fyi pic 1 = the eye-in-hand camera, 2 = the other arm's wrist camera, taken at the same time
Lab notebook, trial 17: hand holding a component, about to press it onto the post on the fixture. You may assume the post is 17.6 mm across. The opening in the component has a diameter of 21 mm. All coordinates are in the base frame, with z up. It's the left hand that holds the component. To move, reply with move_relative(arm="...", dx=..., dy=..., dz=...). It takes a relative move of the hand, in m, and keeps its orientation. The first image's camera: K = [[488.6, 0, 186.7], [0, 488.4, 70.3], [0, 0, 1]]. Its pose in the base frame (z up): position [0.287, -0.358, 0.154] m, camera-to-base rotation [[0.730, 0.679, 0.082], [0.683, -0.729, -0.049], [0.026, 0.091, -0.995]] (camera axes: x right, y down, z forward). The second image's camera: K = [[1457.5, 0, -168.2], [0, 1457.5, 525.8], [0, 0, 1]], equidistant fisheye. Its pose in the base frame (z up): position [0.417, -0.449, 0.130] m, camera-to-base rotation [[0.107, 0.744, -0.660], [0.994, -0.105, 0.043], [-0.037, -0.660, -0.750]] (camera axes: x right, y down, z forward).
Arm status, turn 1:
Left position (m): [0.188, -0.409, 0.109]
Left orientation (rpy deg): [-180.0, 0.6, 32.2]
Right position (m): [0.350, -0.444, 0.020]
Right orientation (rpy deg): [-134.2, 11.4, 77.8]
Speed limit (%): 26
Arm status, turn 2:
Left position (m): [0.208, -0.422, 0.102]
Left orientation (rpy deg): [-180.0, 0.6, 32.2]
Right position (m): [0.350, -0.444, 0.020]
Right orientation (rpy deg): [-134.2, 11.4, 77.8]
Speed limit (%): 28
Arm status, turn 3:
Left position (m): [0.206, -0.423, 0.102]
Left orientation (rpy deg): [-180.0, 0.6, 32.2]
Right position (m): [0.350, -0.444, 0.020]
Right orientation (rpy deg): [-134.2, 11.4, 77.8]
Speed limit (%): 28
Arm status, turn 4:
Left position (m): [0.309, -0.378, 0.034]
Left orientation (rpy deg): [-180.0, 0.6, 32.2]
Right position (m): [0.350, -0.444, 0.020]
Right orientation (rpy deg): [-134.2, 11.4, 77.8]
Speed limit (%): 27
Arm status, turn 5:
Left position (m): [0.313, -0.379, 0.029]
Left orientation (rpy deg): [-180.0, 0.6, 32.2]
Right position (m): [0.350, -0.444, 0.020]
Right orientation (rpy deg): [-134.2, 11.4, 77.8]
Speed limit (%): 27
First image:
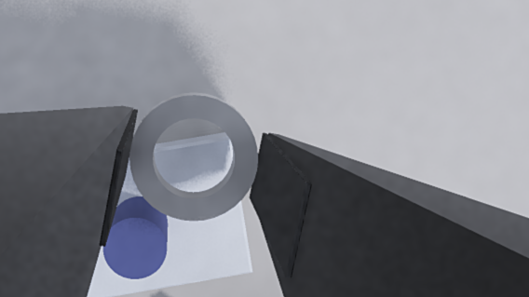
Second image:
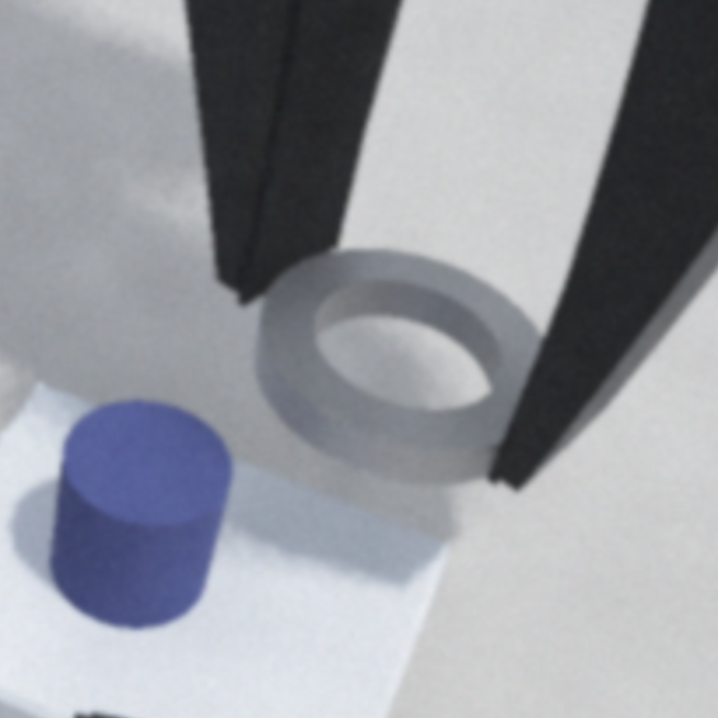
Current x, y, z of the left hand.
[0.313, -0.379, 0.029]
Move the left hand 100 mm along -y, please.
move_relative(arm="left", dx=0.000, dy=-0.100, dz=0.000)
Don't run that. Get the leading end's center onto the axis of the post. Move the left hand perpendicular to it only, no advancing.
move_relative(arm="left", dx=0.007, dy=-0.031, dz=0.000)
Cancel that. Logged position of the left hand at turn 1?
[0.188, -0.409, 0.109]
